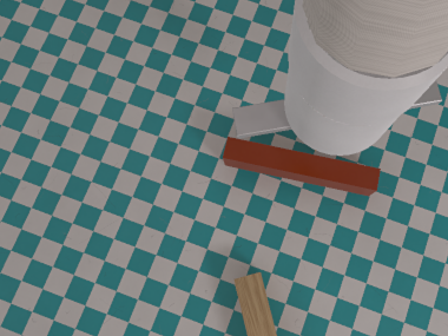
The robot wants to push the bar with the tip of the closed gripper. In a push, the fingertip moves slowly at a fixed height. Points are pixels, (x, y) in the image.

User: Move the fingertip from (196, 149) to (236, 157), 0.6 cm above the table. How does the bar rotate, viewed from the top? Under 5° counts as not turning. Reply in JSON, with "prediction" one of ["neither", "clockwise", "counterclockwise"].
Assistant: {"prediction": "neither"}
